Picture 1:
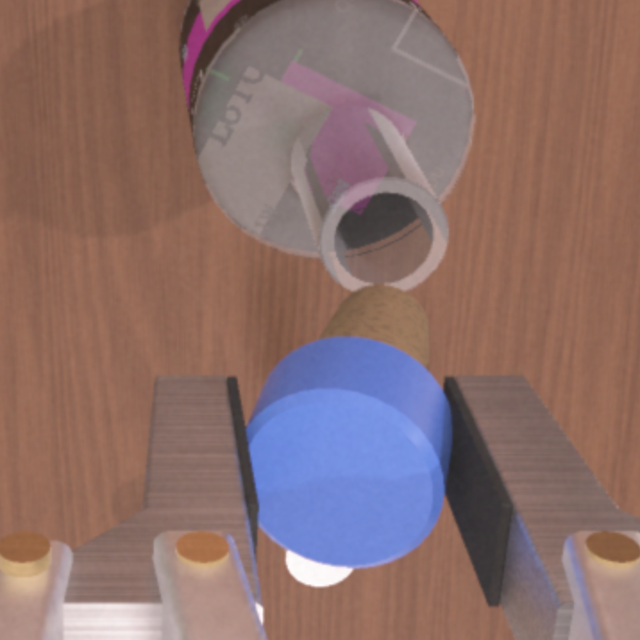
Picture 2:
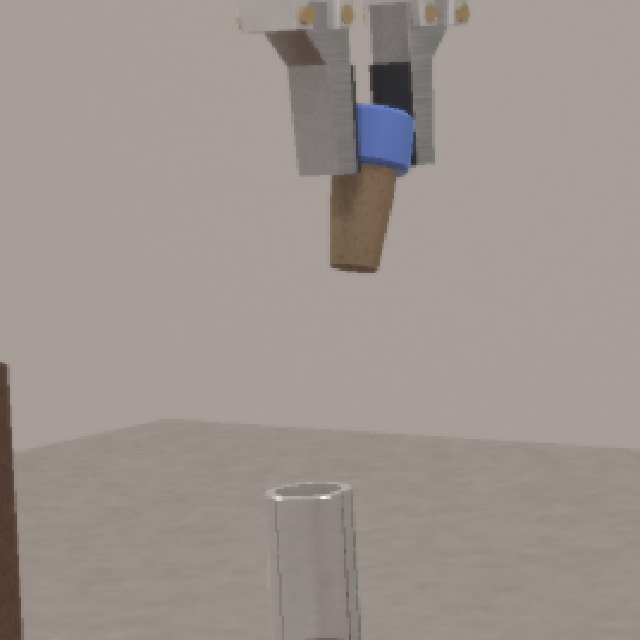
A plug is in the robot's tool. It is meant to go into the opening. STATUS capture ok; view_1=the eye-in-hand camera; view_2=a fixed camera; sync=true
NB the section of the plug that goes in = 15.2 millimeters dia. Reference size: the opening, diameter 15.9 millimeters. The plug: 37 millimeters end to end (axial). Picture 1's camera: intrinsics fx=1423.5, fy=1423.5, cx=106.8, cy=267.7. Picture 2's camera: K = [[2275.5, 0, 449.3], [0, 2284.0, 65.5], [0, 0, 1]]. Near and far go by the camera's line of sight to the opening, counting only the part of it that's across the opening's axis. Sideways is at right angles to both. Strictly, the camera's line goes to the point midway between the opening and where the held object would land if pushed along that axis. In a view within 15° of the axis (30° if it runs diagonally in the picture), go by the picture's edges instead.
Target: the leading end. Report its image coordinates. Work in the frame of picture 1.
[381, 326]
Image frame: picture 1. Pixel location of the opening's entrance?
[383, 238]
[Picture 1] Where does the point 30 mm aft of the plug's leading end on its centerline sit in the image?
[346, 449]
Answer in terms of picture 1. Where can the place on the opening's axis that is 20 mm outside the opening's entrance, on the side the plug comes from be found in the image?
[407, 292]
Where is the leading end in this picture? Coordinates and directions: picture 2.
[353, 268]
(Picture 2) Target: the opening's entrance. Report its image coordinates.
[308, 489]
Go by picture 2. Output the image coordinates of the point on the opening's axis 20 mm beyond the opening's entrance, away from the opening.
[303, 403]
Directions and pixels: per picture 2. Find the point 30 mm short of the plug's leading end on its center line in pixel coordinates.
[367, 143]
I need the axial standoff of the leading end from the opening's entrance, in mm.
50.4 mm
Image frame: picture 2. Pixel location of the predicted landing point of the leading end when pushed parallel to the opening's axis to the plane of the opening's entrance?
[366, 484]
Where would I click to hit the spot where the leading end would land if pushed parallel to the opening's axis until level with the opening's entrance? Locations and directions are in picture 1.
[324, 183]
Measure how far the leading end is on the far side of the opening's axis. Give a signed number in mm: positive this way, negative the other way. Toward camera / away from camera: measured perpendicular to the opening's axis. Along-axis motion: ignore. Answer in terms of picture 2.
2.4
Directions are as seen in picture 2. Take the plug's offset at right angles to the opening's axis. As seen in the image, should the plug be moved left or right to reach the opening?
Left
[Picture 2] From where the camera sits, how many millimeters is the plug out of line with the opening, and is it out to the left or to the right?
13.5 mm, to the right
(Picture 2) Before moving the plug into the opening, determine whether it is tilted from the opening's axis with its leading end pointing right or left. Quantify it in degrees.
left, 10 deg
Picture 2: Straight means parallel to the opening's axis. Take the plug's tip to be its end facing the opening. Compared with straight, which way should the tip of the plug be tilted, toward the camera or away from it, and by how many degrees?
Away from the camera, 14°
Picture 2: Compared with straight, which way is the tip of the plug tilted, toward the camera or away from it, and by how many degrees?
Toward the camera, 14°
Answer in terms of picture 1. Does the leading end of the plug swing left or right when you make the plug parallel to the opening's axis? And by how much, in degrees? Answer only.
left, 16 deg
